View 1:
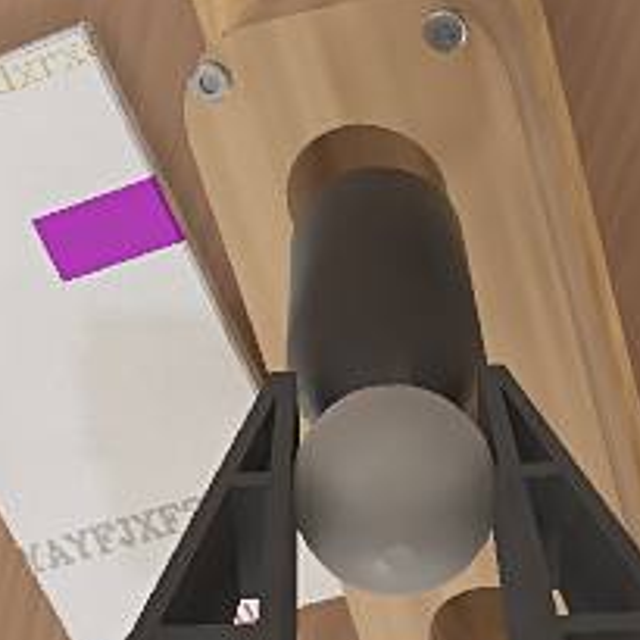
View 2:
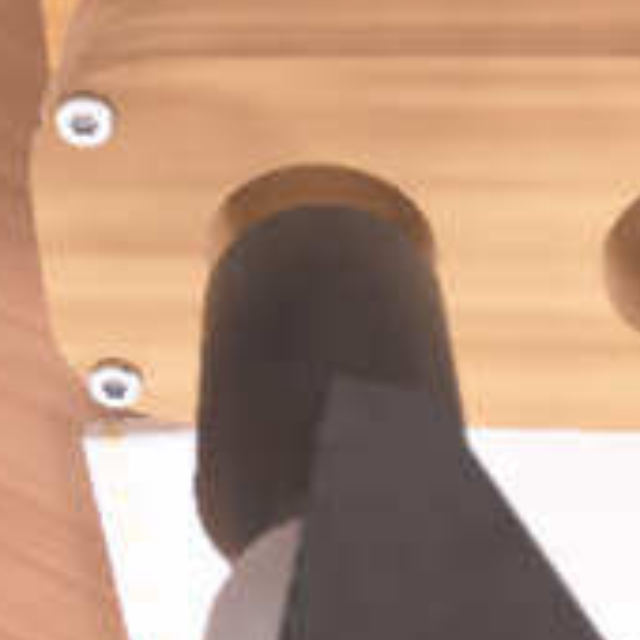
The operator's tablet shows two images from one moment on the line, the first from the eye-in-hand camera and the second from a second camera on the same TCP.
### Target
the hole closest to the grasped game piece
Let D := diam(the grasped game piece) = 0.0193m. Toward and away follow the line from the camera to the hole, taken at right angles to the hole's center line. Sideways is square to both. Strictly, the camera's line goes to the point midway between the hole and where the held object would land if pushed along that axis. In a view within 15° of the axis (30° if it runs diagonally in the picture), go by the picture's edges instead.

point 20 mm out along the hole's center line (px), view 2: (308, 418)
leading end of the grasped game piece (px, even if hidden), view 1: (377, 242)
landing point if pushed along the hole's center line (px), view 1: (394, 202)
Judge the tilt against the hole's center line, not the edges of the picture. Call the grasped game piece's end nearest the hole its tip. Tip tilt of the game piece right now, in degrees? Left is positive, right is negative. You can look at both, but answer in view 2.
+4°
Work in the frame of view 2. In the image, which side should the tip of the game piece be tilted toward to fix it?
Right
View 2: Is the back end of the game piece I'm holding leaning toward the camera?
Yes.
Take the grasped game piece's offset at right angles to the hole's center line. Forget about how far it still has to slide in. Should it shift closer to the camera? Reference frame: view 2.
No
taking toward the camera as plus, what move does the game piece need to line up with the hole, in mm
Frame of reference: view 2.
-3 mm
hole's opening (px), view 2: (320, 258)
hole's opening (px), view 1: (367, 201)
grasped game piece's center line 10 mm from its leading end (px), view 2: (326, 373)
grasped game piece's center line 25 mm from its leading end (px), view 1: (385, 363)
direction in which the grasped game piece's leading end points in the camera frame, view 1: [0.02, -0.42, 0.91]
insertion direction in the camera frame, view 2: [0.09, -0.59, 0.80]
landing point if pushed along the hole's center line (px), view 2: (329, 228)
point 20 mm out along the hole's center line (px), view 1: (330, 278)
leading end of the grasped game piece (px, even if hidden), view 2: (322, 311)
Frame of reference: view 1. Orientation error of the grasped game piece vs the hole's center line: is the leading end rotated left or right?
left
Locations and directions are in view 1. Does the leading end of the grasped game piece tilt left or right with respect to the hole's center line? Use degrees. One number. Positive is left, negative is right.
12
